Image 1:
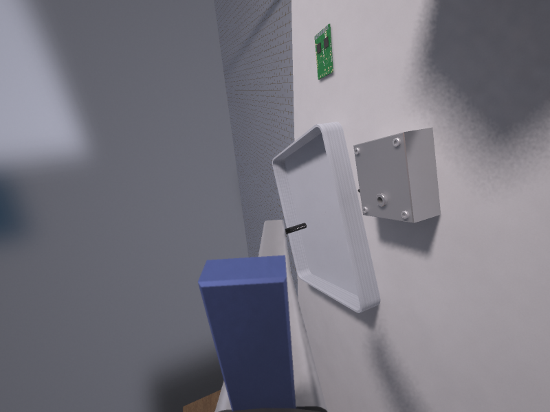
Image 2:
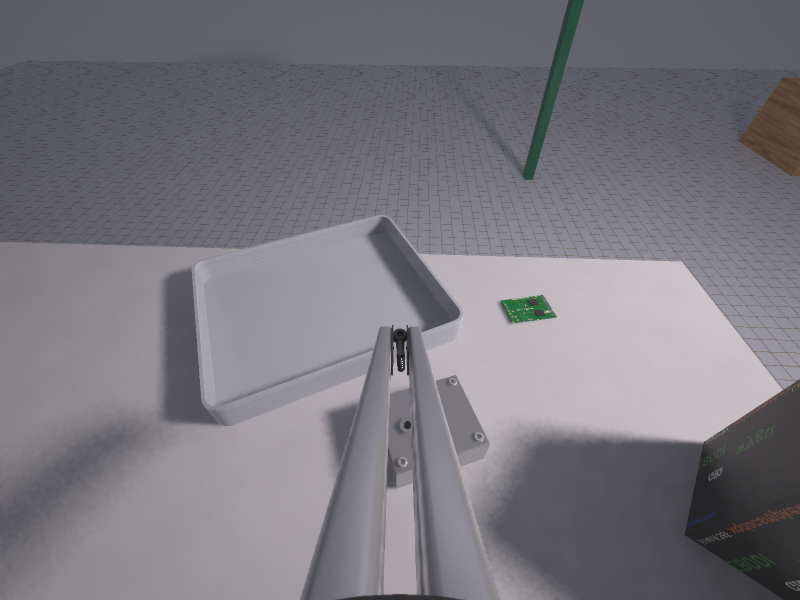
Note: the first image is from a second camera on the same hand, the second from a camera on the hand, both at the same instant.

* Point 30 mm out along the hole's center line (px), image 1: (347, 208)

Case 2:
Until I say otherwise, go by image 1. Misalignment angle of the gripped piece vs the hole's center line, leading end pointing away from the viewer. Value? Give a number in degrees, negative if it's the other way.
+2
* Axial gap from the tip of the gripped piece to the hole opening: 65 mm

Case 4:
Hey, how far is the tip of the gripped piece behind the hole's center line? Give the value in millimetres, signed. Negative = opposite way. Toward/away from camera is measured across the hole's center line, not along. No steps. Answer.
+2
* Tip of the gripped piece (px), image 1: (305, 225)
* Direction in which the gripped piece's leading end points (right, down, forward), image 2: [0.02, 0.66, 0.75]
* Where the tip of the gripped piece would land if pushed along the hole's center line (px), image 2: (400, 425)
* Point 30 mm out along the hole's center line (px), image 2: (408, 402)
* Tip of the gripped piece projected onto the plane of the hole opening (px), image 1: (379, 205)
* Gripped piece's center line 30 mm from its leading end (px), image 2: (399, 333)
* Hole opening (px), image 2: (407, 424)
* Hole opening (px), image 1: (379, 200)
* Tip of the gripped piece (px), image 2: (401, 368)
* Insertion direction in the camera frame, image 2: [0.00, 0.69, 0.72]

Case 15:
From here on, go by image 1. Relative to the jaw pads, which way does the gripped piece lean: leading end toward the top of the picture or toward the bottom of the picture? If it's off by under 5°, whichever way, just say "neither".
neither
